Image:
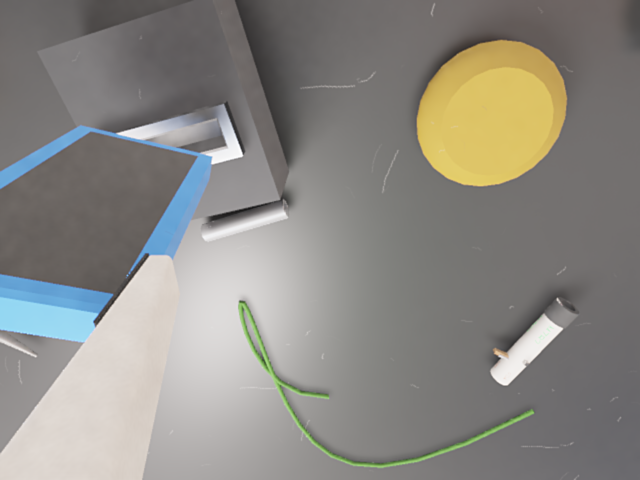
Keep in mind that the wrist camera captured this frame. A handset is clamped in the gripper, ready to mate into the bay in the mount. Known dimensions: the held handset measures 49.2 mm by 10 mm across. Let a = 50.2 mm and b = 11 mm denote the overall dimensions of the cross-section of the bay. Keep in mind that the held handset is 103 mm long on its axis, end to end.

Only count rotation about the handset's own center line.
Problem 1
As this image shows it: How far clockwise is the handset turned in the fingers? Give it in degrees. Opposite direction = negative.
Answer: 17
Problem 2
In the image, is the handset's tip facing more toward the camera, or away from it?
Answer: Away
